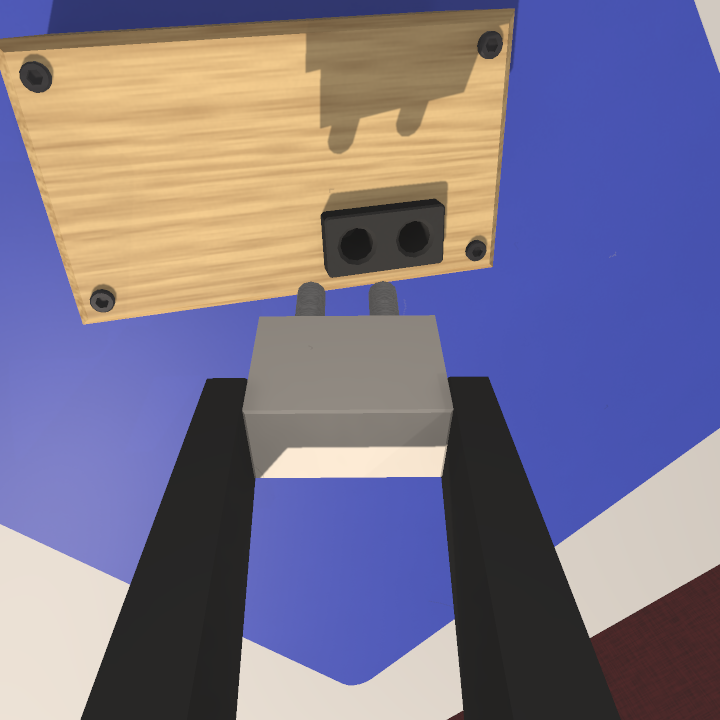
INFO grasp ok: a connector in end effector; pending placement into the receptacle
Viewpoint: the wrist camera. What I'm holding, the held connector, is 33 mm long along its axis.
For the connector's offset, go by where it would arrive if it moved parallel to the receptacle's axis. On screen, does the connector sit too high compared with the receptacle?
No

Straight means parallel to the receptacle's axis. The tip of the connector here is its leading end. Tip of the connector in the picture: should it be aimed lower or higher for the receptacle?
lower

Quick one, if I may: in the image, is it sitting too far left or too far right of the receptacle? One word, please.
left

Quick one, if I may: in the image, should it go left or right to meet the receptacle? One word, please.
right

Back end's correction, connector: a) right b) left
a

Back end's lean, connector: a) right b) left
b

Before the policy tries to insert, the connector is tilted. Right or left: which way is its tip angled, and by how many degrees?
Right, 12 degrees
